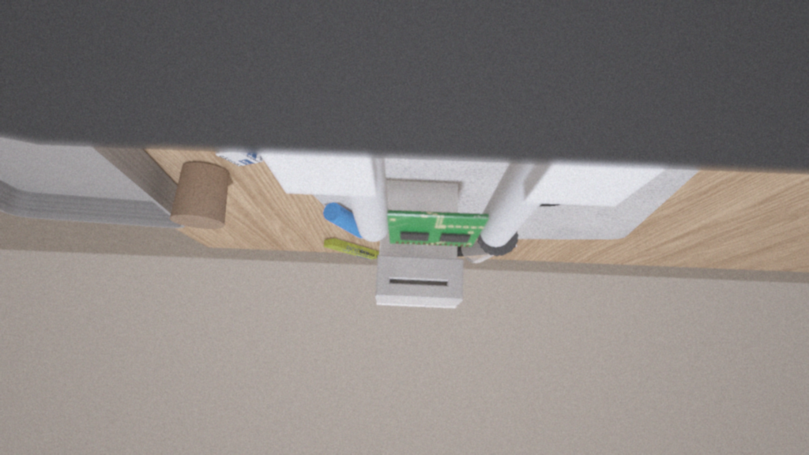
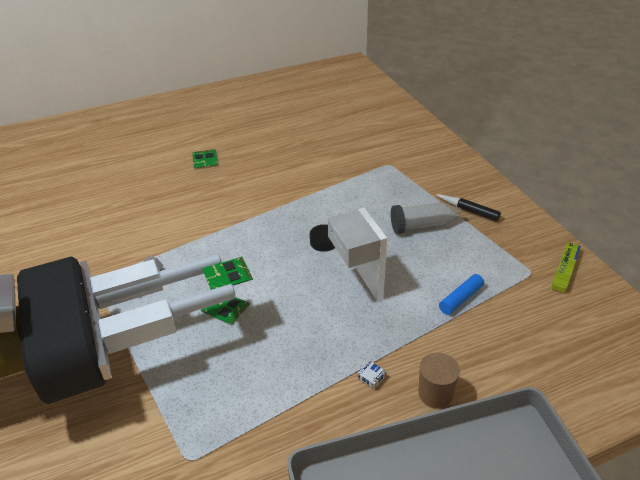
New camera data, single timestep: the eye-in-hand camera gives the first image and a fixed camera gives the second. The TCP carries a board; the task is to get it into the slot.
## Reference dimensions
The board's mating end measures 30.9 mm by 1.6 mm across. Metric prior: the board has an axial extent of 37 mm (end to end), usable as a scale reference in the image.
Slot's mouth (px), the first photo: (418, 281)
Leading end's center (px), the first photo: (430, 243)
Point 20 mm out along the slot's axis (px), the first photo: (420, 275)
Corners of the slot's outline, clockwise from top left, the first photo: (389, 278), (447, 280), (447, 285), (389, 283)
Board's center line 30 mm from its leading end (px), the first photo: (436, 220)
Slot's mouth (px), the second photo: (337, 241)
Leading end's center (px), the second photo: (247, 267)
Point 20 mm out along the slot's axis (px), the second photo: (317, 246)
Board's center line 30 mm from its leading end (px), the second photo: (214, 277)
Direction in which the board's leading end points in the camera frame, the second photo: [0.92, -0.28, 0.28]
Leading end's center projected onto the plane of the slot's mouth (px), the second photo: (337, 241)
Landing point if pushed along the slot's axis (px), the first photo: (419, 279)
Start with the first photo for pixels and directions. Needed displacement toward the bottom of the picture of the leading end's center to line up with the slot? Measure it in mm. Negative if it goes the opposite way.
1.2
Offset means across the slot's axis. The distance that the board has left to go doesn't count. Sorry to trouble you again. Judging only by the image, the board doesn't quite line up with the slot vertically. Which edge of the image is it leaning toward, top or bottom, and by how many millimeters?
Top, 1.2 mm
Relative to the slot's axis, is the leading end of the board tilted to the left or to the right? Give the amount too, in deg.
Right, 1°
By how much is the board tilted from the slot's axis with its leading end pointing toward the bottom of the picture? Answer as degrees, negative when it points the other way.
0
